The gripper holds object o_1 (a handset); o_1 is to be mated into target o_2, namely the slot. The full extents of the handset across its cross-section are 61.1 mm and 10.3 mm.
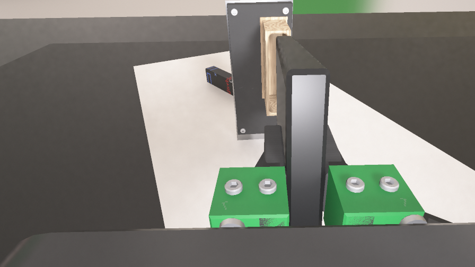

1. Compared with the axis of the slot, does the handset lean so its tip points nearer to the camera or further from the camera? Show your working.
Tip at (284, 82)
50 mm back along its center line: (288, 105)
If it were straight, that would be at (295, 122)
The difference has a component of 17.6 px nearer to the camera
At about 1.65 px/mm, that's 17.6 / 1.65 = 10.7 mm
Its rear end leans asin(10.7 / 50) = 12° that way, so its tip points further from the camera
=> Further
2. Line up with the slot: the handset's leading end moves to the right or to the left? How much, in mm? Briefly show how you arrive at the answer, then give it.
Tip at (284, 82), slot at (277, 76)
Gap along the axis ≈ 23.5 mm
Pushed straight in, it lands at (280, 69)
Its miss has a component of 4.1 px to the right
Scale that way ≈ 1.33 px/mm
Offset = 4.1 / 1.33 = 3.1 mm
=> Left, 3.1 mm
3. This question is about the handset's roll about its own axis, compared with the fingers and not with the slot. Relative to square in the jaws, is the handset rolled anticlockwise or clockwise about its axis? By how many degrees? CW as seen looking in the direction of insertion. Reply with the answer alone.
0 deg
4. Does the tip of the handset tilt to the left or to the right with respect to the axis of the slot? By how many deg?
Right, 1 deg
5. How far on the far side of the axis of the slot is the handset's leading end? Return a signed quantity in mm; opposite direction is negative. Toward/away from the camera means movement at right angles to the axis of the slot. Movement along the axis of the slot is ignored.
-5.1
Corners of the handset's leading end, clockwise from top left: (277, 37), (290, 37), (289, 123), (278, 123)
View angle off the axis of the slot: 24 deg
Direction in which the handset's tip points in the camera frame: [0.00, -0.34, 0.94]
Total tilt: 12 deg
